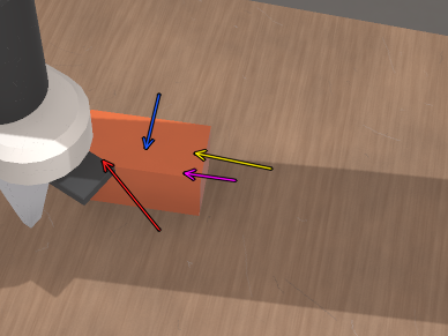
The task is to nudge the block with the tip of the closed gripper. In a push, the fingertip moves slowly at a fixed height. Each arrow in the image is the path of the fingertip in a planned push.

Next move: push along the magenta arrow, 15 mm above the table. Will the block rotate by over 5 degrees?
No
